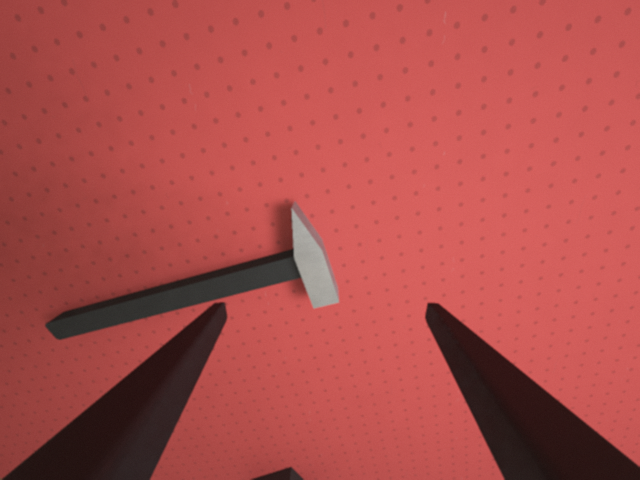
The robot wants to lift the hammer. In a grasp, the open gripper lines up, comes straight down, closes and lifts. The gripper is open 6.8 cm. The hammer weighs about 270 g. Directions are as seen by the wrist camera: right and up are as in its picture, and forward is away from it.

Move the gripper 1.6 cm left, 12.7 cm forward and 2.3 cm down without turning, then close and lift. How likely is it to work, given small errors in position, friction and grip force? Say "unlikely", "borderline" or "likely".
likely
